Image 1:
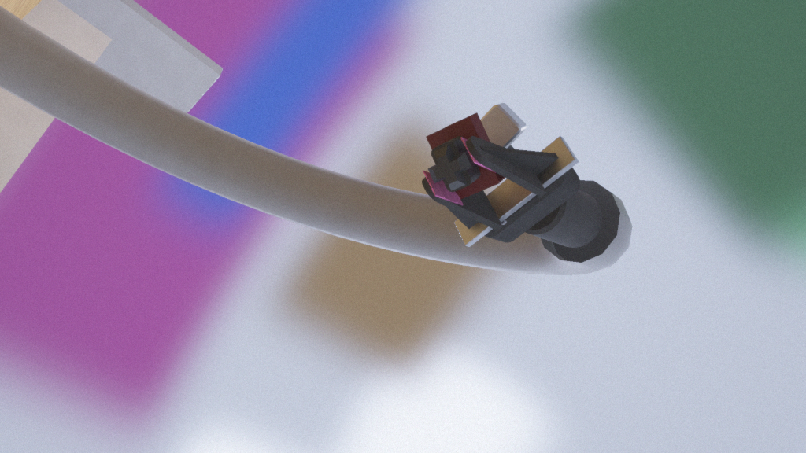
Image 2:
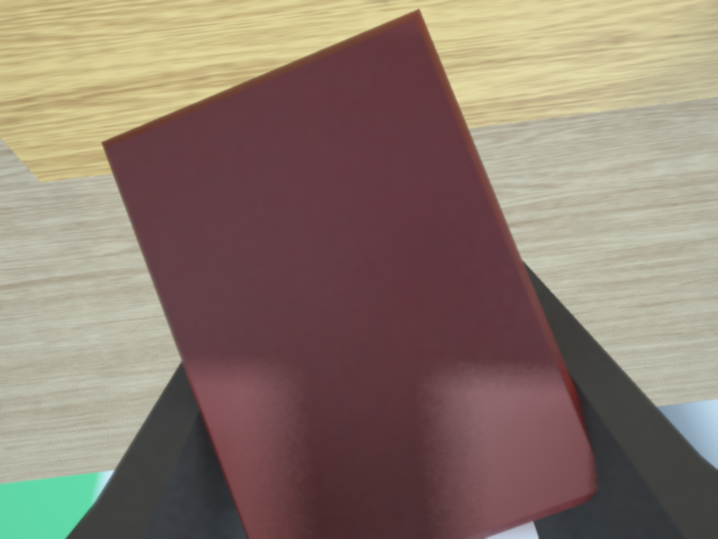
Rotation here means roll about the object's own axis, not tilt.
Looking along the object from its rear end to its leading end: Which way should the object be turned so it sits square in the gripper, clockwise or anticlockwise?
clockwise

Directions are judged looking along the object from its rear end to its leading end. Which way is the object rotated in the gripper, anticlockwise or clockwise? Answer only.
anticlockwise

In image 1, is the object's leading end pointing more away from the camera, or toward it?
toward

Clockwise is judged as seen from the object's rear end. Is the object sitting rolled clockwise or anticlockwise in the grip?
anticlockwise

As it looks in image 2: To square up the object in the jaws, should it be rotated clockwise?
yes
